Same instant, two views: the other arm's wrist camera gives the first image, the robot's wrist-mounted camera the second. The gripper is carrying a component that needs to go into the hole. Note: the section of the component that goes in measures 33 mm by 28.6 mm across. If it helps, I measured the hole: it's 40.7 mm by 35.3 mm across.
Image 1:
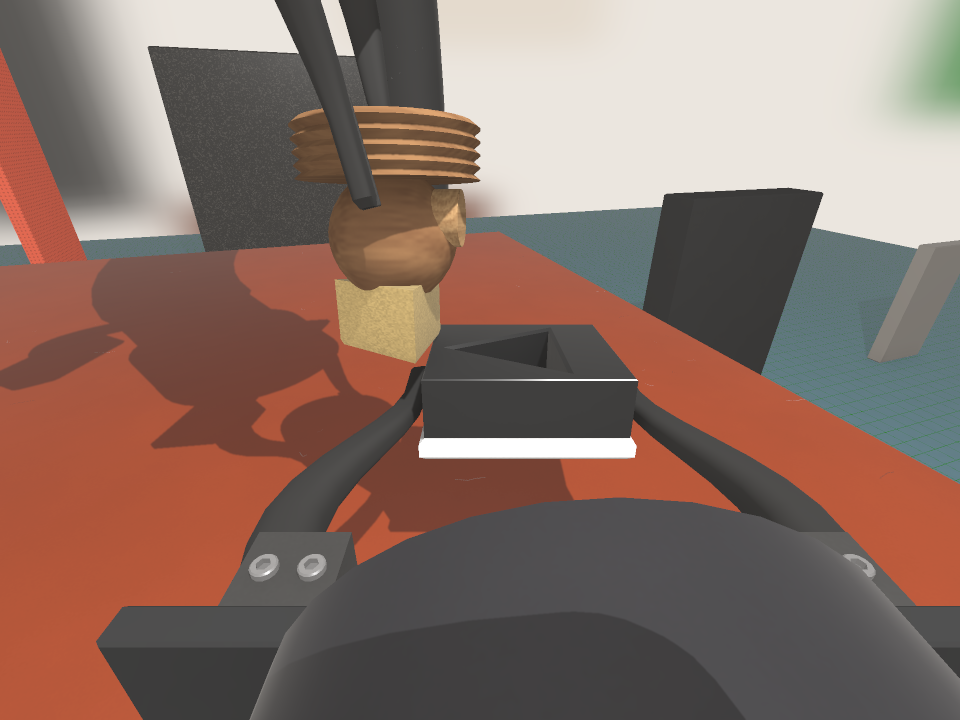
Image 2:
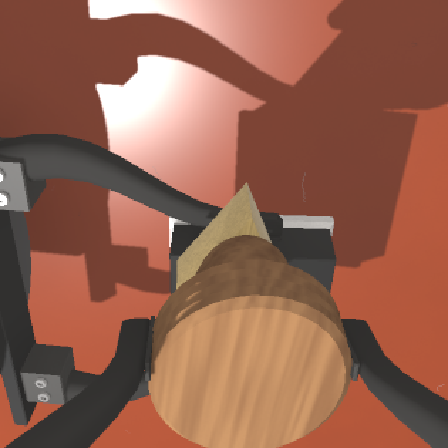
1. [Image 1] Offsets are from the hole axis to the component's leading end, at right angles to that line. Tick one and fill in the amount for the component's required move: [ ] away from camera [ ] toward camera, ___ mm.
Away from camera, 4 mm

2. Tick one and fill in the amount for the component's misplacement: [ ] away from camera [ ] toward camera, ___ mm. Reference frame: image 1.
Toward camera, 4 mm

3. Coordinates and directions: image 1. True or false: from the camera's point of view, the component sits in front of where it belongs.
True

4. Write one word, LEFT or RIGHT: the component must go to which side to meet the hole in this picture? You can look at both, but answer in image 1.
RIGHT

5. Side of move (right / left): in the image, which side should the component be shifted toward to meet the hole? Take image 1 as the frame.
Right

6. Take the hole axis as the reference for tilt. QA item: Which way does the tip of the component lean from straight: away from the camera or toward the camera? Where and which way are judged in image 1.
The tip leans 3° toward the camera.

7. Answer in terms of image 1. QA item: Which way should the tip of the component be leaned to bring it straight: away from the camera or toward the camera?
The tip should be leaned 3° away from the camera.

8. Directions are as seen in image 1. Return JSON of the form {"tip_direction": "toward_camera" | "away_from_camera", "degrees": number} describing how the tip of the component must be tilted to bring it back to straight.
{"tip_direction": "away_from_camera", "degrees": 3}
